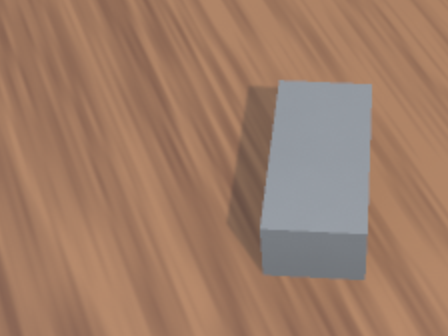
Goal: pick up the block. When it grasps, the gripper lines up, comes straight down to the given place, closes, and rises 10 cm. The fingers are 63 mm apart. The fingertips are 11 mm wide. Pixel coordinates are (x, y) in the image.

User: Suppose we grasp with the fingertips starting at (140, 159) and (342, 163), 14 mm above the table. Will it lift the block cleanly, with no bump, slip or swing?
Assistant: No
